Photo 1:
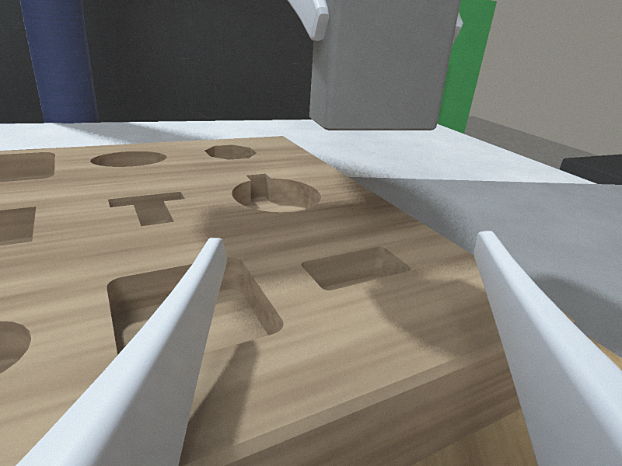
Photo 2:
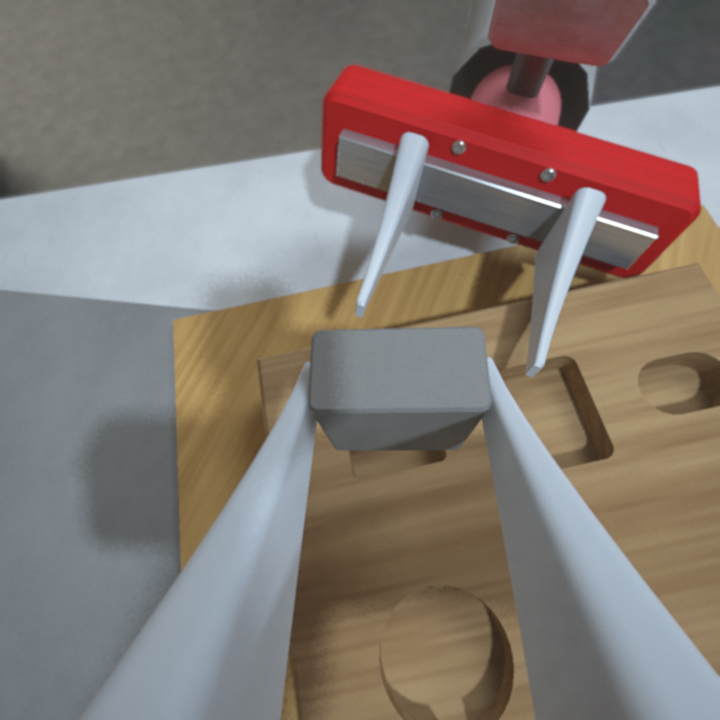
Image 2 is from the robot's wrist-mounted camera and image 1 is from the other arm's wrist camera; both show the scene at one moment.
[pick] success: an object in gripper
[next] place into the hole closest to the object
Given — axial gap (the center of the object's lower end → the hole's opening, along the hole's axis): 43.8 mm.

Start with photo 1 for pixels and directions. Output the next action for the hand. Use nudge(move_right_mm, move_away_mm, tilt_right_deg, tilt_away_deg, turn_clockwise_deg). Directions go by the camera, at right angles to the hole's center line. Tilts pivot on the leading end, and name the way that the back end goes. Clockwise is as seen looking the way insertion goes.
nudge(1.6, -2.1, 1, -1, -12)
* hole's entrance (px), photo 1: (356, 266)
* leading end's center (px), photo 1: (371, 124)
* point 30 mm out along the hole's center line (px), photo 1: (370, 175)
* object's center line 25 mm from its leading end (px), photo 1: (384, 20)
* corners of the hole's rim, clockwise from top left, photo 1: (298, 262), (382, 245), (413, 269), (324, 291)
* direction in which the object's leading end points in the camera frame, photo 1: [-0.06, 0.89, 0.45]
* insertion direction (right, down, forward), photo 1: [-0.08, 0.88, 0.46]
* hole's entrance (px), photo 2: (395, 446)
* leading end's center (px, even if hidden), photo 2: (396, 418)
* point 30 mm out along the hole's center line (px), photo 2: (394, 423)
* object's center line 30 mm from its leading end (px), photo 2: (397, 377)
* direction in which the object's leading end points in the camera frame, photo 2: [0.07, 0.38, 0.92]
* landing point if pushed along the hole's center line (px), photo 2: (397, 453)
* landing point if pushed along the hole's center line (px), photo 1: (351, 262)
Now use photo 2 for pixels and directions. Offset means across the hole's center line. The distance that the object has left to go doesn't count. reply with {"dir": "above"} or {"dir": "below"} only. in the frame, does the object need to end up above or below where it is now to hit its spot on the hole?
{"dir": "above"}
